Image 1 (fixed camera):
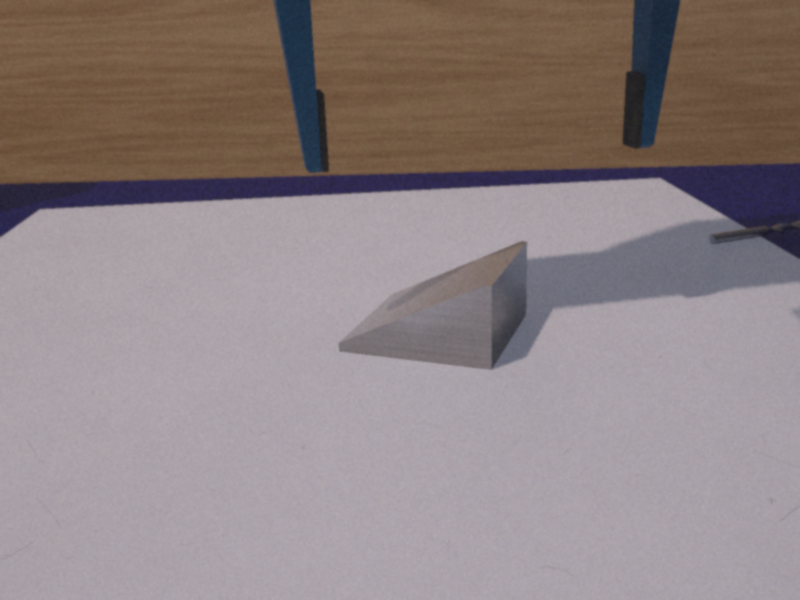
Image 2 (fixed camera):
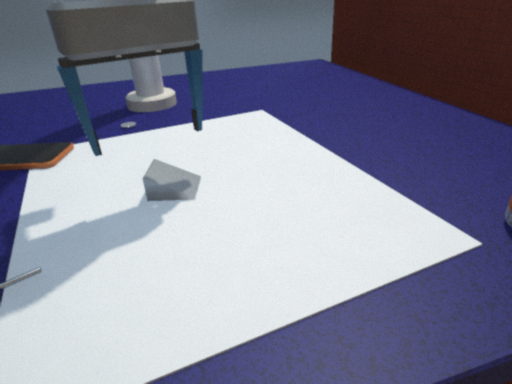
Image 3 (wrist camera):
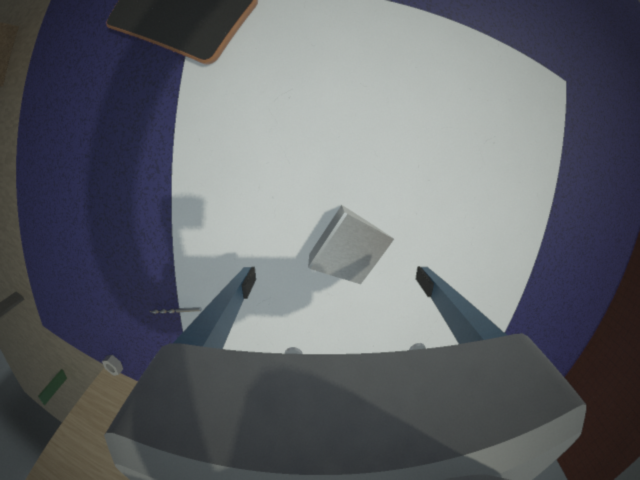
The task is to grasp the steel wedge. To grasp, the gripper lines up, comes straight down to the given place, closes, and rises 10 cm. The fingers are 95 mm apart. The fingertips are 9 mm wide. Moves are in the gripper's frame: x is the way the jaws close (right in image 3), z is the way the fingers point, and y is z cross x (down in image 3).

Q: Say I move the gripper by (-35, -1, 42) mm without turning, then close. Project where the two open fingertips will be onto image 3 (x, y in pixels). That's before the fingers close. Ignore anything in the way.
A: (224, 246) and (351, 246)

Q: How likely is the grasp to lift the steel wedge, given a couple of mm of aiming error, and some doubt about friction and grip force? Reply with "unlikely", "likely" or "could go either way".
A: unlikely
